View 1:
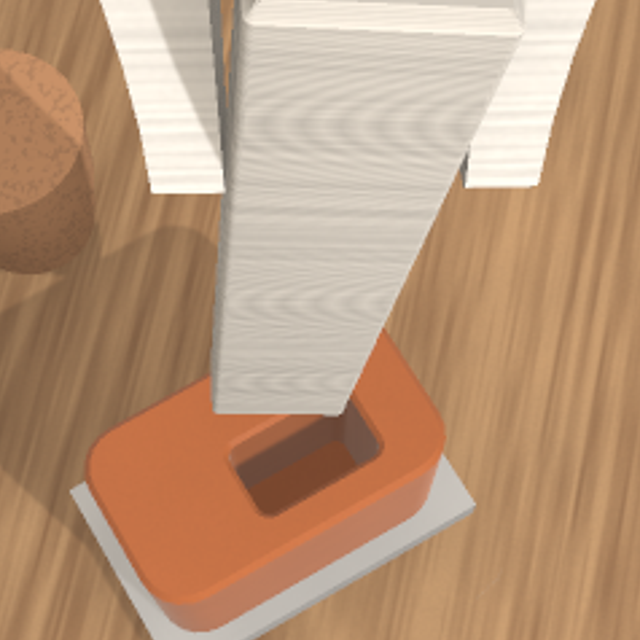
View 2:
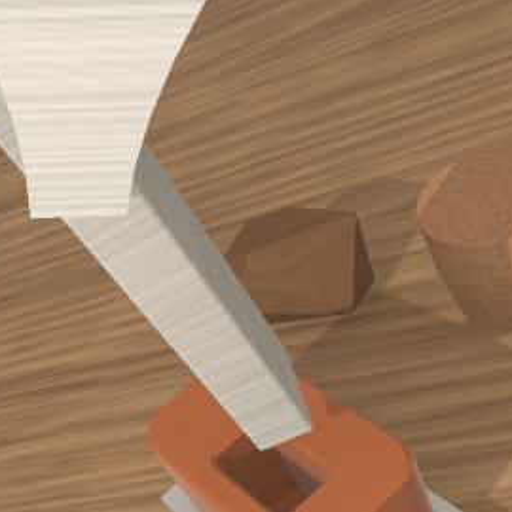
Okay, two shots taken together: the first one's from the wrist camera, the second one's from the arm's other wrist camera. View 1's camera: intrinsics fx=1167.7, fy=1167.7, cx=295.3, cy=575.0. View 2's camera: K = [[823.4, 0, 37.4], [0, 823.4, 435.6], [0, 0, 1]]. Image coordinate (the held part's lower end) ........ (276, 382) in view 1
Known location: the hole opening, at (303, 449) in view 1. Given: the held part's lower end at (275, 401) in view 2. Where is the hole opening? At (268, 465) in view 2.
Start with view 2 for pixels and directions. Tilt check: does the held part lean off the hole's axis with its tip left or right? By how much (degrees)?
5 degrees right
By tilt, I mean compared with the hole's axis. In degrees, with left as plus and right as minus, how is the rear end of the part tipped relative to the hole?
+5°
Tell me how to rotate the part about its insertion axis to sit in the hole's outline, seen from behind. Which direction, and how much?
Counterclockwise, 29 degrees
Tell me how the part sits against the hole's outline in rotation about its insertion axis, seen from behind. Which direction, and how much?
Clockwise, 29 degrees
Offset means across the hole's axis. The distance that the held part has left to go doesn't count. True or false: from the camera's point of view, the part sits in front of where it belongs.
False
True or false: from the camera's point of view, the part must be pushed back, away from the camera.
False
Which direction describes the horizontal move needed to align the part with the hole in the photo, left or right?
Left
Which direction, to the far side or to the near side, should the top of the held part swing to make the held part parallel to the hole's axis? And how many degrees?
5 degrees to the far side
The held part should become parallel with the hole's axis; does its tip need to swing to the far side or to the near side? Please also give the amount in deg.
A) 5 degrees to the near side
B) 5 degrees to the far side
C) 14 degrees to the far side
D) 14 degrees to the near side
A
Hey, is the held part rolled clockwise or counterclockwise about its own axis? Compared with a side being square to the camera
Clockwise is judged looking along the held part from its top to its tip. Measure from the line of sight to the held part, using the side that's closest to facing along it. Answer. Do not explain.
clockwise
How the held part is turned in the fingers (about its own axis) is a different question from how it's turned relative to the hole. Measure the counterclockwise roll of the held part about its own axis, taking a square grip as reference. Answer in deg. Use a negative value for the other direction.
0
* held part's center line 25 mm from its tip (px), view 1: (291, 324)
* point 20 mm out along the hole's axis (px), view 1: (301, 405)
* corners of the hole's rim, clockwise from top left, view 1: (223, 450), (342, 383), (383, 449), (263, 517)
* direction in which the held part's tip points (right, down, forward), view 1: [-0.09, 0.14, 0.99]
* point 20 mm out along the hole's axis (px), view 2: (232, 404)
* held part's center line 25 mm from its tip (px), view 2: (219, 328)
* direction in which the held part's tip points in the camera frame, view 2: [0.56, 0.46, 0.69]
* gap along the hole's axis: 13 mm
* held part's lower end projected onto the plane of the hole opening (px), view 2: (295, 439)
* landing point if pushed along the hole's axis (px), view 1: (279, 412)
